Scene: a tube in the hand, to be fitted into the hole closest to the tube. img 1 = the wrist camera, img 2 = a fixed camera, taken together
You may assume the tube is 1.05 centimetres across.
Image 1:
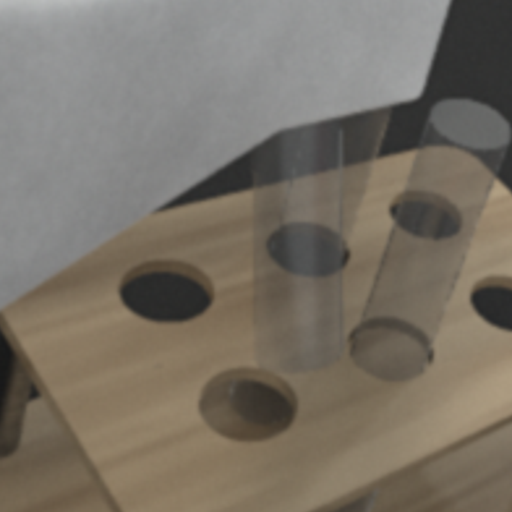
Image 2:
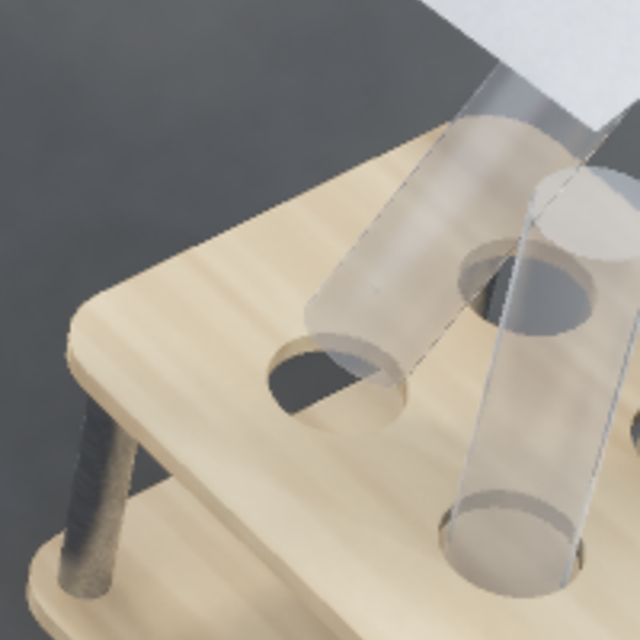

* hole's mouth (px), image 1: x=248, y=403
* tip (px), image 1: x=299, y=361
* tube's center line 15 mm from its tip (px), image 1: x=298, y=240
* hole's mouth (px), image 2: x=337, y=383
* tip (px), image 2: x=350, y=348
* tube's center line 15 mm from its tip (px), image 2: x=457, y=217
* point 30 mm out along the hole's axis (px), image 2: x=392, y=135
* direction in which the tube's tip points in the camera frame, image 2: [-0.48, 0.75, 0.45]
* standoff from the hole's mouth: 9 mm
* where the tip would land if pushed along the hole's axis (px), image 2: x=334, y=419
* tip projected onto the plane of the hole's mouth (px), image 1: x=283, y=411
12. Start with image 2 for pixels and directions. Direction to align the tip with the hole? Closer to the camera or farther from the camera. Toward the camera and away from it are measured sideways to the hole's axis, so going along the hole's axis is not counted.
farther
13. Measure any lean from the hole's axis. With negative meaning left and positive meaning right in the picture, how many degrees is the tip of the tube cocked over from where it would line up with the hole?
-24°
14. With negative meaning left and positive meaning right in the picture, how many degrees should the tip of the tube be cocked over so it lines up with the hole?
24°
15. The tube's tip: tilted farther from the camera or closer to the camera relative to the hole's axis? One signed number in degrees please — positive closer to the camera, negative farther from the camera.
22
